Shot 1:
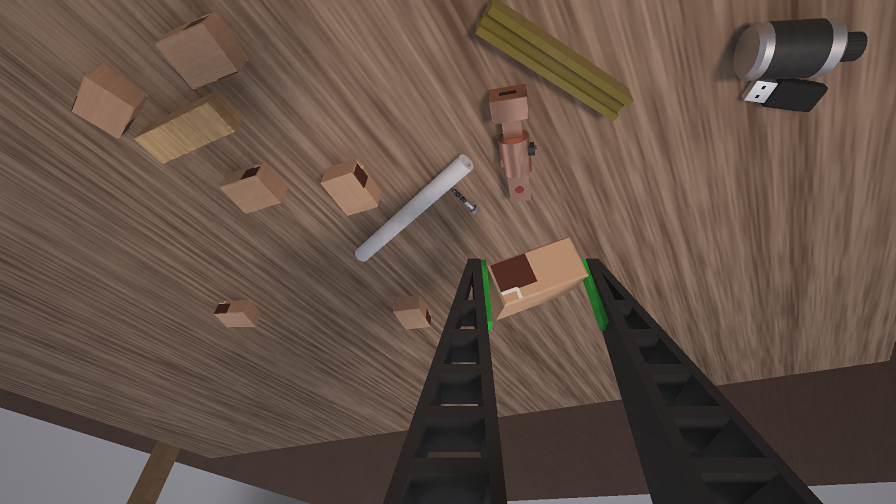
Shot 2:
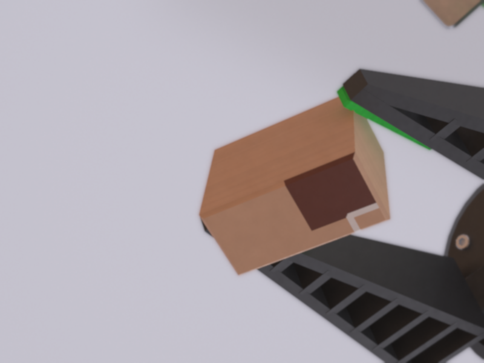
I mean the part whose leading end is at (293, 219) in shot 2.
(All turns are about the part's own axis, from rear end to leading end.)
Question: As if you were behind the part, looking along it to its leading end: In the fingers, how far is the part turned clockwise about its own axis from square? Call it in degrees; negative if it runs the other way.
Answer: -20

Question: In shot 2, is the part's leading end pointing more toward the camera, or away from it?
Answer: Toward
